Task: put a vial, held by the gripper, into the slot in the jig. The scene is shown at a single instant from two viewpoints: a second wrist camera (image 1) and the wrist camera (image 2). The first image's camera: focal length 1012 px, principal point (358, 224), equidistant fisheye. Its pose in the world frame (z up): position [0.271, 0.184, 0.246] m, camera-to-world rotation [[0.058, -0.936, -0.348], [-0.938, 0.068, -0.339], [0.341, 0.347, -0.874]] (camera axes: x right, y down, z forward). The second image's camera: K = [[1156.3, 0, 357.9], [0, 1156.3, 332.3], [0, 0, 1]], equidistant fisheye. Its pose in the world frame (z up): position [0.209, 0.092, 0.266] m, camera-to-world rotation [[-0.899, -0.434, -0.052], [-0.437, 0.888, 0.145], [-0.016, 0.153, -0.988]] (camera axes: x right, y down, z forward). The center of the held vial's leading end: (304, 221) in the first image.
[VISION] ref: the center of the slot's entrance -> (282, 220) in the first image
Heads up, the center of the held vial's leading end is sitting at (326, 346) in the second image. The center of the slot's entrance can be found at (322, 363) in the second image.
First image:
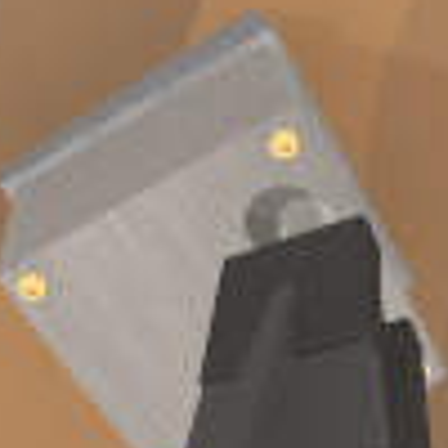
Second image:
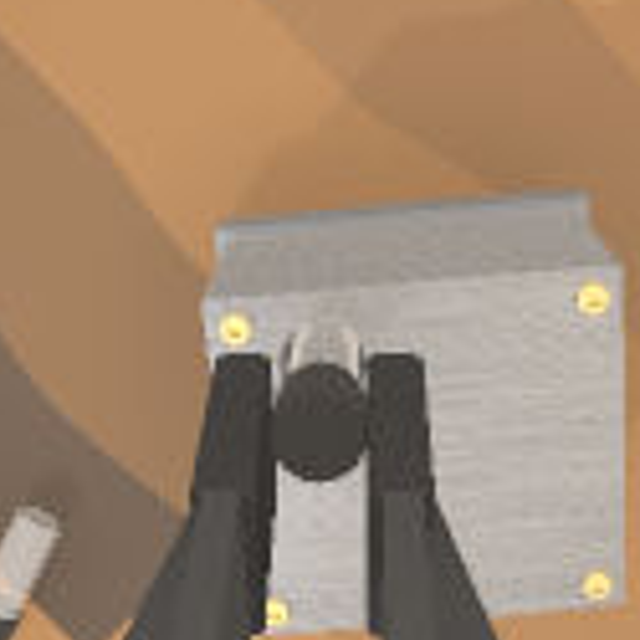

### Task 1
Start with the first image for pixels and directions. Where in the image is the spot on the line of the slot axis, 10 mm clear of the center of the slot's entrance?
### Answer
(289, 243)

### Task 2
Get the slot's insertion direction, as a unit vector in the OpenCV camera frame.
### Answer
[-0.20, -0.43, 0.88]

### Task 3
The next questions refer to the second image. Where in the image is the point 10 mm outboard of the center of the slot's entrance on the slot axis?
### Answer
(320, 383)

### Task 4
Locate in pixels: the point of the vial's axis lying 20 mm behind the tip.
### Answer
(322, 387)

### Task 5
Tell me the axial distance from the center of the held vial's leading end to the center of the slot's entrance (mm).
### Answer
2.9

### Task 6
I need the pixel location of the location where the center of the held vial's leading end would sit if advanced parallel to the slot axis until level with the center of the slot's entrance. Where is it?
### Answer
(326, 341)

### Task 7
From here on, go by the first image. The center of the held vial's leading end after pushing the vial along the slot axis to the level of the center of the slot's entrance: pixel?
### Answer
(302, 215)

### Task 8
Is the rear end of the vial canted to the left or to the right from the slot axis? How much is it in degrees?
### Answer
Unclear from this view: somewhere between 27 degrees left and 15 degrees right. I'd look again from closer, or from another side.

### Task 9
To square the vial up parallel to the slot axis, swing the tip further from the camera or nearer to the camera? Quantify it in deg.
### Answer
Unclear from this view: somewhere between 18 degrees nearer and 24 degrees further. I'd look again from closer, or from another side.

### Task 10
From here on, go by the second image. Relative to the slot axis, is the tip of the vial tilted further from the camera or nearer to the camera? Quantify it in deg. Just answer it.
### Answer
0 degrees
